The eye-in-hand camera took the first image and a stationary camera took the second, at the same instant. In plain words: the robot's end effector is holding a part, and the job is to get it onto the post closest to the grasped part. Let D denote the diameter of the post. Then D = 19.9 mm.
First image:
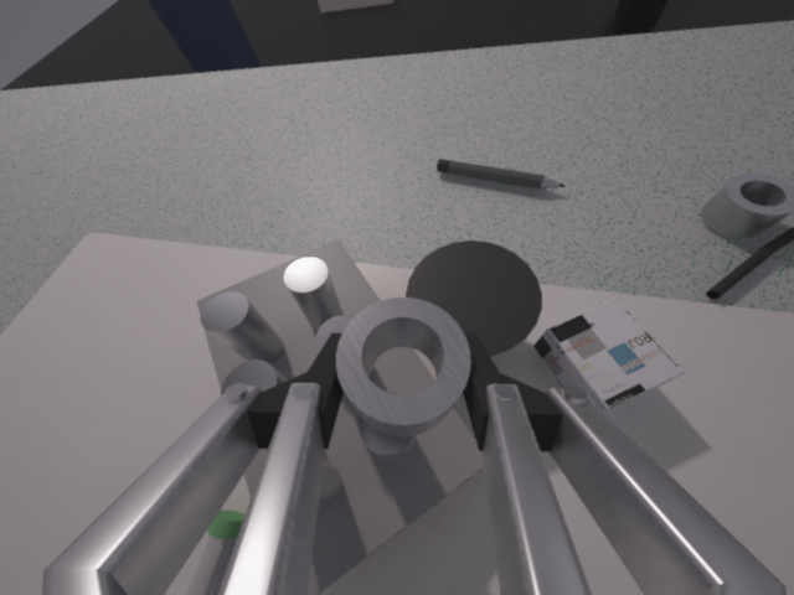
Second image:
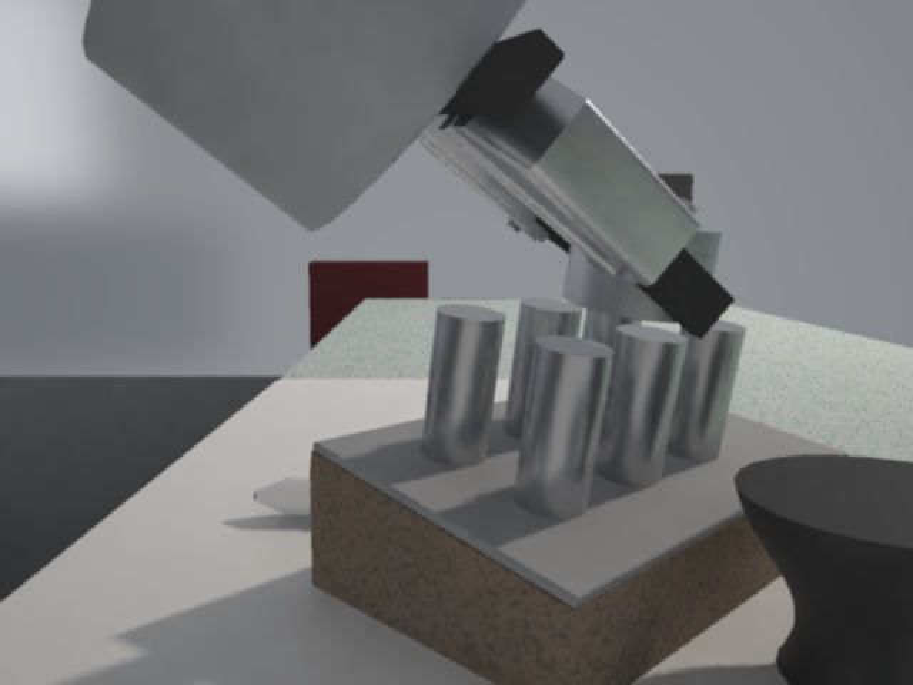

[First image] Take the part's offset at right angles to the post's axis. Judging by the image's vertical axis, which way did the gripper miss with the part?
Up
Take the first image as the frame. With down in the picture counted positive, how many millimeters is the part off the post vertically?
-11 mm
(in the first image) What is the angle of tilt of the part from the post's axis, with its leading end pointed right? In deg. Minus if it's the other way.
0
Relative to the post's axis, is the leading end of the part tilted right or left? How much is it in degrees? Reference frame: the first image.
0°
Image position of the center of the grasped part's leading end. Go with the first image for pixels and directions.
(402, 378)
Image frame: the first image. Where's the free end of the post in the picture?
(387, 421)
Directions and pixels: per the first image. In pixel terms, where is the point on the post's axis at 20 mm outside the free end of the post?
(384, 409)
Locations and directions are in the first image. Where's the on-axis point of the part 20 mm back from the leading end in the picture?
(402, 355)
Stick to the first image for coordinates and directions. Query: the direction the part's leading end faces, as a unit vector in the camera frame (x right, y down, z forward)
[0.02, 0.52, 0.85]
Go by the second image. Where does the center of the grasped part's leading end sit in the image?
(632, 305)
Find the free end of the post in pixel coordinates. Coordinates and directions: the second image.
(574, 346)
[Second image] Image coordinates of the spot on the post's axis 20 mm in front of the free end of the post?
(587, 268)
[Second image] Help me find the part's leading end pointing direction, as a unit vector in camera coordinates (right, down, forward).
[-0.12, 0.96, 0.24]
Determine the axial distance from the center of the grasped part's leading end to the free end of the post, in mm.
12 mm
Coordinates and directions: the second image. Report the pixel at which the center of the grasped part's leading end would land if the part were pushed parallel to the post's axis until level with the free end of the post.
(624, 354)
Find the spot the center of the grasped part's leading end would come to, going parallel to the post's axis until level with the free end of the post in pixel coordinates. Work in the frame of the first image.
(402, 388)
